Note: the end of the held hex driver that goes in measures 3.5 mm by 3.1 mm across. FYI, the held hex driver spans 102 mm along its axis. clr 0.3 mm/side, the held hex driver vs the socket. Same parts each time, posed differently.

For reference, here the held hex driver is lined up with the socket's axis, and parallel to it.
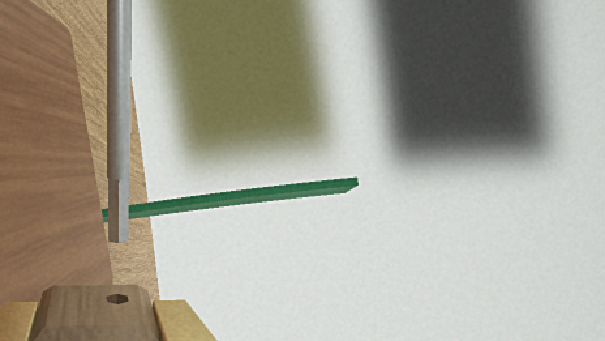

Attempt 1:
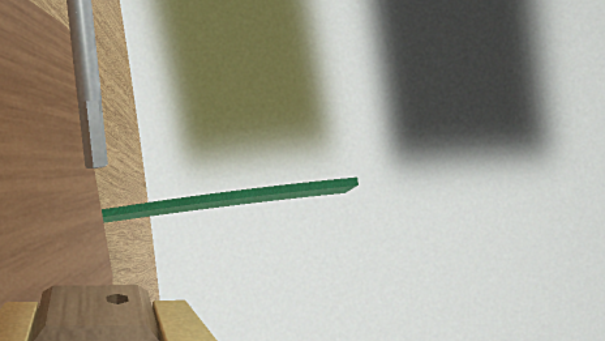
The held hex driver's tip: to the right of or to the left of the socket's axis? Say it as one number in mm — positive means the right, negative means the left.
-3.2
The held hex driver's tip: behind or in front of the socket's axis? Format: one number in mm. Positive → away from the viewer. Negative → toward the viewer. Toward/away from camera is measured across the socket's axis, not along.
0.1
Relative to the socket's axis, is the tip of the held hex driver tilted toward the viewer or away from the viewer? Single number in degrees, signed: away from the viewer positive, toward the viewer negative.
0
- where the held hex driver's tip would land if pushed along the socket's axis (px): [97, 298]

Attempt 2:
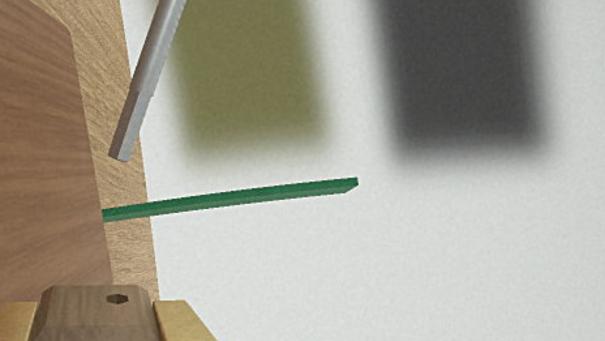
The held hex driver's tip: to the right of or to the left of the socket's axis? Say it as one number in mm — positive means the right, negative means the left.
0.0
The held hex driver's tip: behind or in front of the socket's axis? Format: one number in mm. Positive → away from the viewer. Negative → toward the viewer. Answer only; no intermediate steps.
-3.3
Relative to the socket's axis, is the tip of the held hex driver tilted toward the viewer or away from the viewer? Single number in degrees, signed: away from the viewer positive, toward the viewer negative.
-1
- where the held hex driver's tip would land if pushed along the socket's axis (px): [117, 307]

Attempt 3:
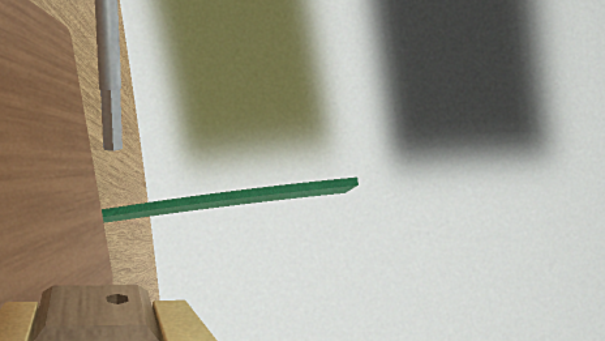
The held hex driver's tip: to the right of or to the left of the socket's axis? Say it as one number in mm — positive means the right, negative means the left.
-0.9
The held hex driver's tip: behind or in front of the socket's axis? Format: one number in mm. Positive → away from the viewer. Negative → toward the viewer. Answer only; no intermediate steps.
7.8
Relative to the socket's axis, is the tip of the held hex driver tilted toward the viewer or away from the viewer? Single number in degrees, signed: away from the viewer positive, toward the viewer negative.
5
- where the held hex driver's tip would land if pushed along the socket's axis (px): [112, 280]
